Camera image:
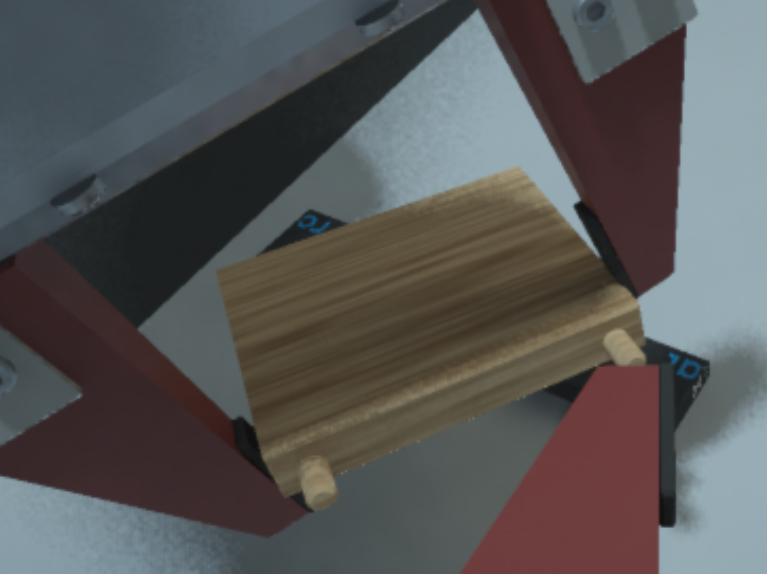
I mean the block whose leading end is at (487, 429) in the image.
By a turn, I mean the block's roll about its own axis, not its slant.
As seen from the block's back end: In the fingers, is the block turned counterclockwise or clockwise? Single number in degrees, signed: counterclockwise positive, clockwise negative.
14.7
